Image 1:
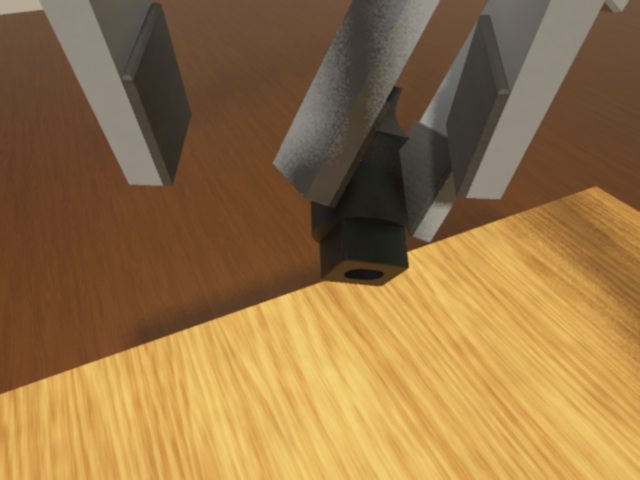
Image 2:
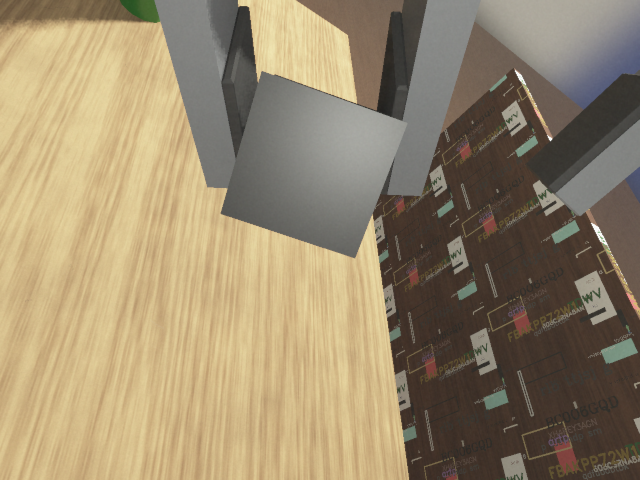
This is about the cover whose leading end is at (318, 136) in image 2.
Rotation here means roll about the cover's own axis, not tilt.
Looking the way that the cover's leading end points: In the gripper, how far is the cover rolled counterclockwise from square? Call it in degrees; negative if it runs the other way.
-17

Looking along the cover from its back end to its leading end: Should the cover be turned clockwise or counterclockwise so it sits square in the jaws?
Counterclockwise
